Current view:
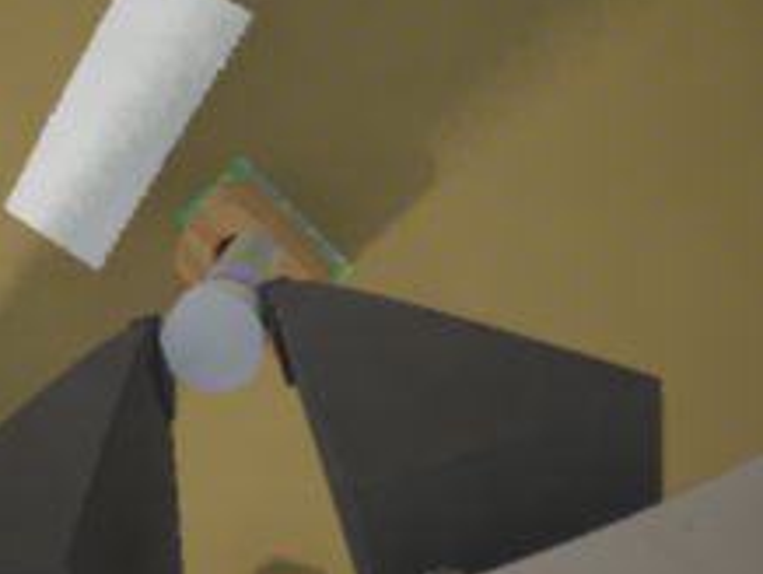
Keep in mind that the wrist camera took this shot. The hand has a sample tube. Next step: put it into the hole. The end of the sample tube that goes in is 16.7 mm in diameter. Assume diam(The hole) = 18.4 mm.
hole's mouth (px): (237, 259)
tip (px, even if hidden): (254, 252)
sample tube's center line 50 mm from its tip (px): (242, 278)
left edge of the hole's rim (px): (212, 254)
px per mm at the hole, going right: 2.8
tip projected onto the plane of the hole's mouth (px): (256, 243)
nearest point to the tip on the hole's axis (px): (235, 268)
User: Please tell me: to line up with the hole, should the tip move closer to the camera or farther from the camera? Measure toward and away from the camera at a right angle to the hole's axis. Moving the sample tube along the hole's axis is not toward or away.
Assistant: farther
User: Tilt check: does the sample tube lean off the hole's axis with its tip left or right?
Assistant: right
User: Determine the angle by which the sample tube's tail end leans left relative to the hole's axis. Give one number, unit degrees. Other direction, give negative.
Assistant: +3
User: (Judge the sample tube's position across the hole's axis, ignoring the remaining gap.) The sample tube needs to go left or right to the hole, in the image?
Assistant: Left
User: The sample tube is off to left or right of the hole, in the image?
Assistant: Right
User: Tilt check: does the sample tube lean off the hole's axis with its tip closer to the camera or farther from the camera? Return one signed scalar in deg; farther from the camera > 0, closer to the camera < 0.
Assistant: +6
